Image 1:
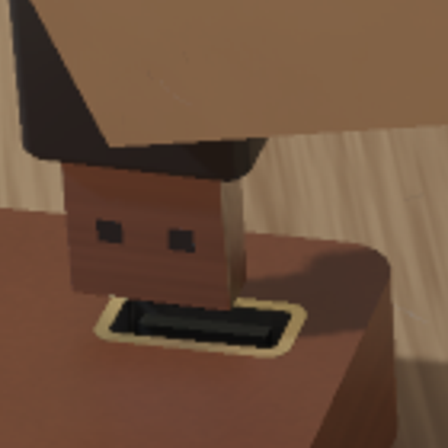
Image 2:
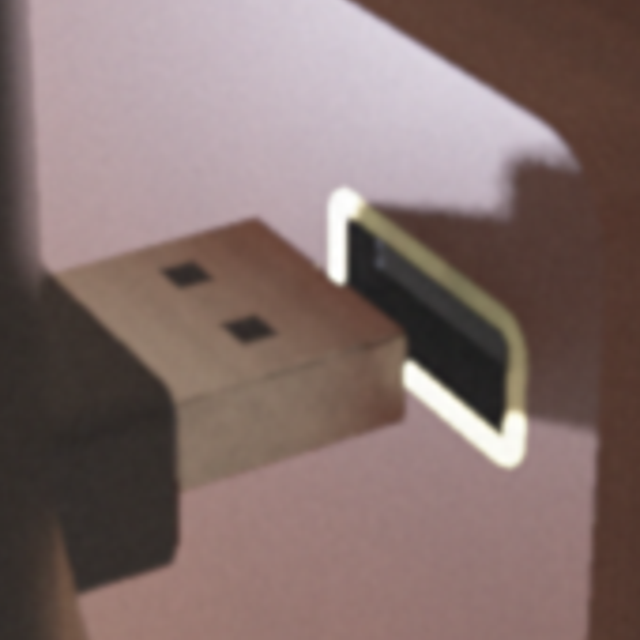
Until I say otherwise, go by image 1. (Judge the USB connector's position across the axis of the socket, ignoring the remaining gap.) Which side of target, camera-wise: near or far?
Far.
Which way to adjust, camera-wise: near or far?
Near.
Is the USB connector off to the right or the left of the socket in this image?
The left
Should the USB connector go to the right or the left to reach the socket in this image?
The right
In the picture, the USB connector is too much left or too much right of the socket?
Too much left
